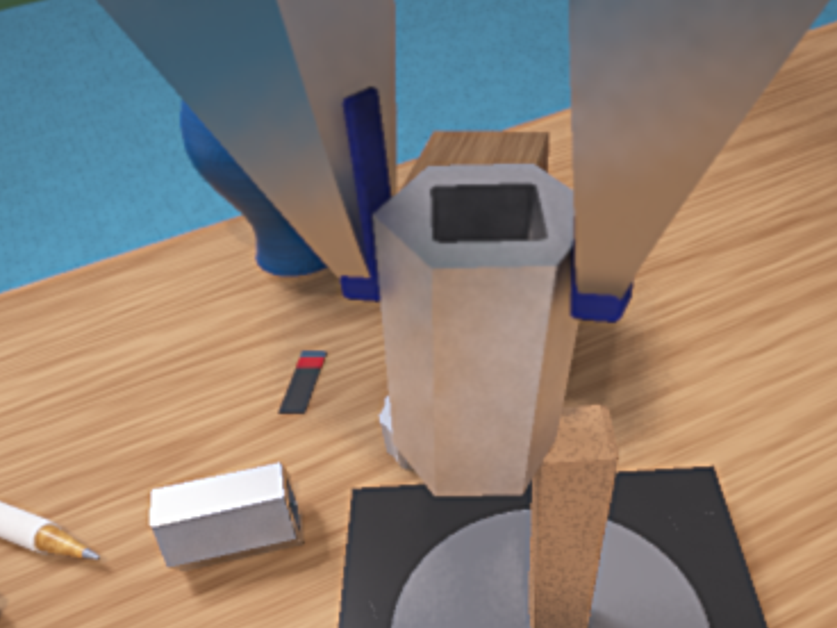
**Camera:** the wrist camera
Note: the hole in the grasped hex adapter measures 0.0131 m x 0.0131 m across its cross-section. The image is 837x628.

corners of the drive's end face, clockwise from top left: (541, 406), (603, 402), (613, 446), (547, 450)
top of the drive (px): (576, 425)
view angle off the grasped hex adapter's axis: 45°

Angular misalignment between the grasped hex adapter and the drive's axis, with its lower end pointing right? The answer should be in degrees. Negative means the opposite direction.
-5

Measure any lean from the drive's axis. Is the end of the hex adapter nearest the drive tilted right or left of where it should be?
left
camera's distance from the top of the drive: 11.5 cm

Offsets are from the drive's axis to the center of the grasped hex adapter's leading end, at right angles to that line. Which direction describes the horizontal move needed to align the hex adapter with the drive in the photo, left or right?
Right

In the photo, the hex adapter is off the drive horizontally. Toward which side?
The left side
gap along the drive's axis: 1.2 mm

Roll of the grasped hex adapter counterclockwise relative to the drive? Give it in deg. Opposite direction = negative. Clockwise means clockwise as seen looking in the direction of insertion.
+1
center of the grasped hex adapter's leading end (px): (474, 442)

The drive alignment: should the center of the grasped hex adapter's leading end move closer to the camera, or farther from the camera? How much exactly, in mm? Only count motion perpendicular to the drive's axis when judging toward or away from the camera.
farther, 5.1 mm

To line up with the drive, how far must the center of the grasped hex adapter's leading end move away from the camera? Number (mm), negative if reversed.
+5.1
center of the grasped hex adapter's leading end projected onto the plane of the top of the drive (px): (474, 447)
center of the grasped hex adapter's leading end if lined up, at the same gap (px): (576, 420)
